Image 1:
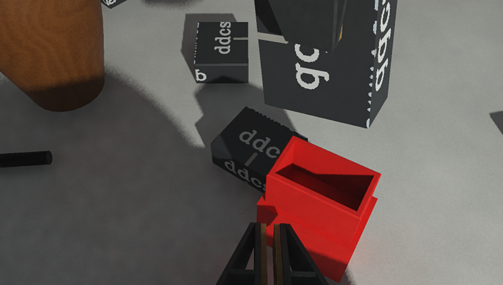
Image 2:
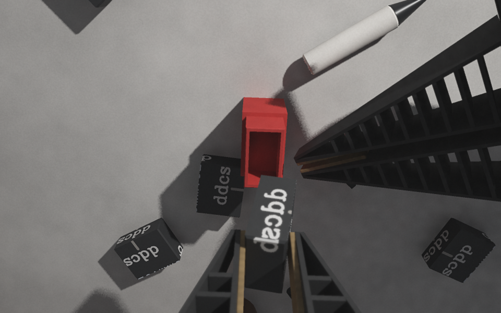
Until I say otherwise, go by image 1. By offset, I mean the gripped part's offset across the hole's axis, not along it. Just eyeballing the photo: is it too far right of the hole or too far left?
It's too far left.
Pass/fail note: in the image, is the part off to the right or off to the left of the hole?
Off to the left
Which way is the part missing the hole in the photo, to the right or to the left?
It's missing it to the left.
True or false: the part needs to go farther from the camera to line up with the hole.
True
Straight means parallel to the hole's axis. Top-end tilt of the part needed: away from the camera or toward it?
The top end needs tilting 13° toward the camera.
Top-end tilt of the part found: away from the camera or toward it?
The top end is tilted 13° away from the camera.
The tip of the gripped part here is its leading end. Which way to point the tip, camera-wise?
Away from the camera.
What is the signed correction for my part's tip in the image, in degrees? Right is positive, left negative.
-10°
